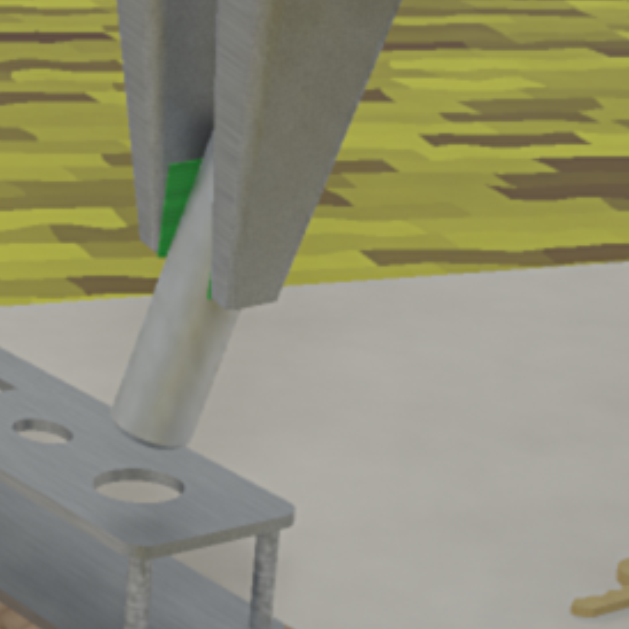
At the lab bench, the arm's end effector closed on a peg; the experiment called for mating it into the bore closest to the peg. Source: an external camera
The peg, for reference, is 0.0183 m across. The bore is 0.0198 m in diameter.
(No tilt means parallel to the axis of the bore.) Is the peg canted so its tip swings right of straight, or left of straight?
Left

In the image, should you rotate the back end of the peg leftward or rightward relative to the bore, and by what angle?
Leftward, 15°

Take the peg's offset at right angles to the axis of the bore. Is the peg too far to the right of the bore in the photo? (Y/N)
Y

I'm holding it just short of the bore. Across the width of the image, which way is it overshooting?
To the right.

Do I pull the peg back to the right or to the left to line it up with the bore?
left
